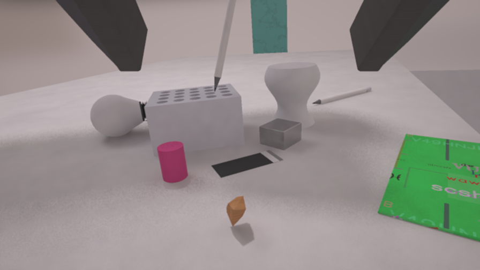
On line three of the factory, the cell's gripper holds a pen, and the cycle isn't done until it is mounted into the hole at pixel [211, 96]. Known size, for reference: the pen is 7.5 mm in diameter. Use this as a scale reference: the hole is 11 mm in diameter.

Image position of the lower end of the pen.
(214,91)
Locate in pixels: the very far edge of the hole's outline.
(211,95)
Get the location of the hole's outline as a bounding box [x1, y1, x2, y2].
[205, 95, 216, 97]
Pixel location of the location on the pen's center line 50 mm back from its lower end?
(224,42)
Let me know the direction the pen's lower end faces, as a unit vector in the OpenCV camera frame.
[-0.19, 0.98, 0.04]
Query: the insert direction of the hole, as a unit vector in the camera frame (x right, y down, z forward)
[0.07, 0.93, 0.36]
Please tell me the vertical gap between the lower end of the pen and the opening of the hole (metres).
0.0037 m
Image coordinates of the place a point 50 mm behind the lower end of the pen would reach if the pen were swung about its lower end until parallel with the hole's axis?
(209,39)
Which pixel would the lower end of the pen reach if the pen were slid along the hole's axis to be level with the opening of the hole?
(215,95)
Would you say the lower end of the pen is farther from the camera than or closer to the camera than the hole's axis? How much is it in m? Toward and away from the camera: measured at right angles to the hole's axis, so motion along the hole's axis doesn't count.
Hard to tell from this view: probably between 0.0080 m closer and 0.0110 m farther. A closer look or another angle would help.
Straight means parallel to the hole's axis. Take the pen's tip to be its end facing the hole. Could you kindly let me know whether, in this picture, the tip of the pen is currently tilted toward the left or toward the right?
The tip is tilted toward the left.
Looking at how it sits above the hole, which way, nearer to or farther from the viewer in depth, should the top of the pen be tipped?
Toward the viewer
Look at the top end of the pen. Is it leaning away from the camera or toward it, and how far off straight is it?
Away from the camera, 17 degrees
